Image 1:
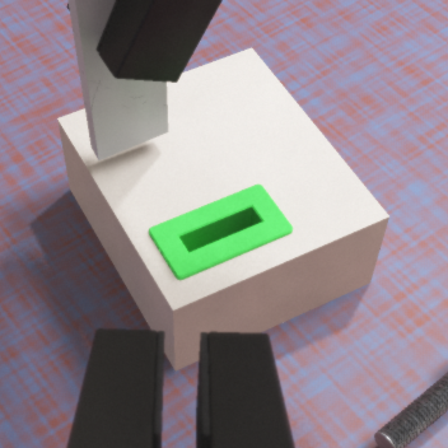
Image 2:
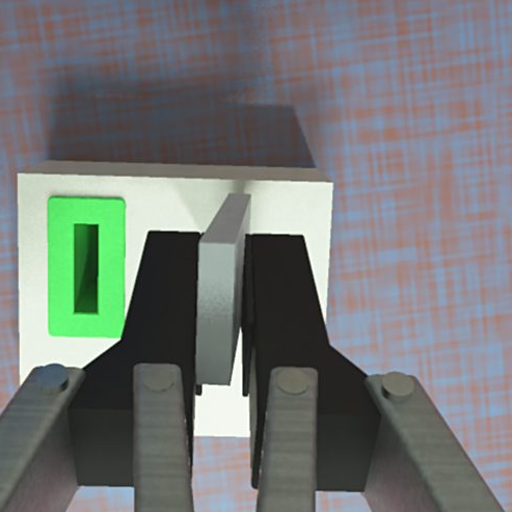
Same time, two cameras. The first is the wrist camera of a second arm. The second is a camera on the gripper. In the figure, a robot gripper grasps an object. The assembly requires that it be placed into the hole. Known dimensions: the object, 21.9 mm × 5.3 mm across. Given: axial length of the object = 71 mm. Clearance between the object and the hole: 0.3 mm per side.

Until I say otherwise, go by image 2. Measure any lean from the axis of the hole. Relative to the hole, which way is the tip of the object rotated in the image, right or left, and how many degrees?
Right, 4 degrees
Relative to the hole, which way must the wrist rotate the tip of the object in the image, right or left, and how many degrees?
Left, 4 degrees
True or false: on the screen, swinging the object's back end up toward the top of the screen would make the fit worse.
True
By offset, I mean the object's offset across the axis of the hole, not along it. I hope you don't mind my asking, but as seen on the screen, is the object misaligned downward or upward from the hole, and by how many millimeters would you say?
Upward, 8 mm
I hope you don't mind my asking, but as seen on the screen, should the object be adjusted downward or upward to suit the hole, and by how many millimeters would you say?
Downward, 8 mm
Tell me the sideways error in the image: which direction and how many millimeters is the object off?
Right, 37 mm
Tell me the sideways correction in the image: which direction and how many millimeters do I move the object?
Left, 37 mm
